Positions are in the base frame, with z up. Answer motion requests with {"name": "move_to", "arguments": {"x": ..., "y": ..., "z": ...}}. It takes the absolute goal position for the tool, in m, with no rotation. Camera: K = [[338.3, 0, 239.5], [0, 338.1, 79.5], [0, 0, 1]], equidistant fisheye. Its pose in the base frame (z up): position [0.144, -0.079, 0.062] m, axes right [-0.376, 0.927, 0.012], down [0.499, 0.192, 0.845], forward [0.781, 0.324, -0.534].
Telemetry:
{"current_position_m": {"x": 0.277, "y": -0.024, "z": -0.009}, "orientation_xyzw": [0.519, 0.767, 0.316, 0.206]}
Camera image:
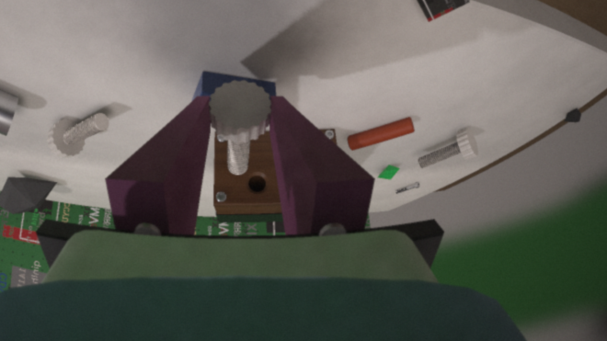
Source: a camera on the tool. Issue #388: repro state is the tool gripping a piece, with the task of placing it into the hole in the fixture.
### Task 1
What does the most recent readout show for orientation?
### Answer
[0.519, 0.767, 0.316, 0.206]

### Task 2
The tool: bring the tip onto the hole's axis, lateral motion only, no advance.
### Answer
{"name": "move_to", "arguments": {"x": 0.272, "y": -0.012, "z": -0.008}}
